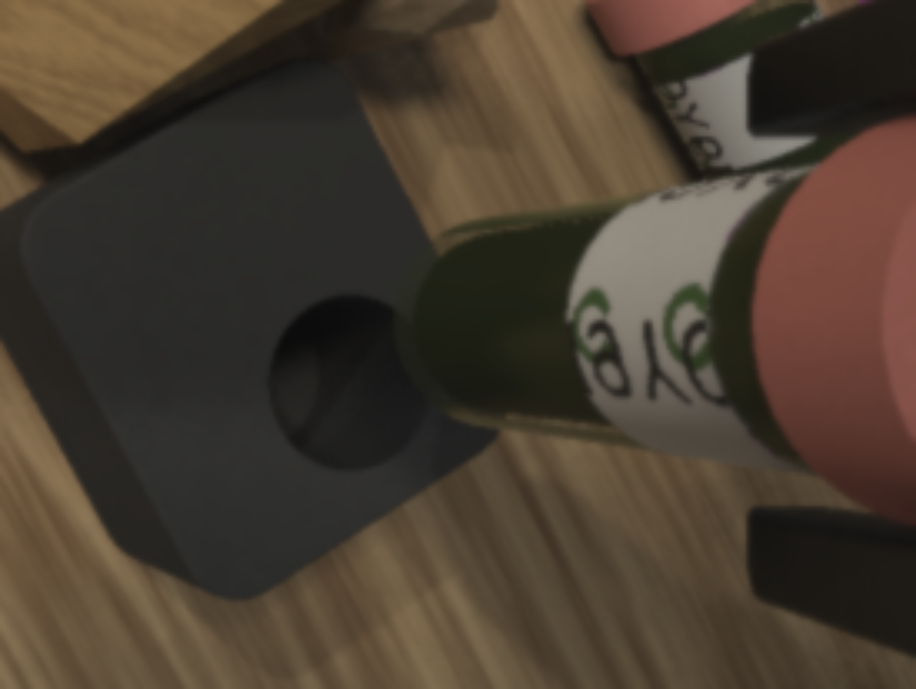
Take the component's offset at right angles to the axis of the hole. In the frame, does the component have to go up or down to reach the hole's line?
It has to go down in the frame.

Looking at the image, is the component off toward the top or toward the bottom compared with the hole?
It's off toward the top of the image.

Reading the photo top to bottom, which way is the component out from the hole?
Toward the top

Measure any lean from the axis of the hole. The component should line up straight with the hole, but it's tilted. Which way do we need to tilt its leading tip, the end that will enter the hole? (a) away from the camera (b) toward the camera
b

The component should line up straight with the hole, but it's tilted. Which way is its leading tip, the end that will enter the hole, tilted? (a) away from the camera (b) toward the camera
a

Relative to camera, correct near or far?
Far

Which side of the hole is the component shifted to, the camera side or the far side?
The camera side, 1.3 mm.

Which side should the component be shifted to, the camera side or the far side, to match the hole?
The far side, 1.3 mm.
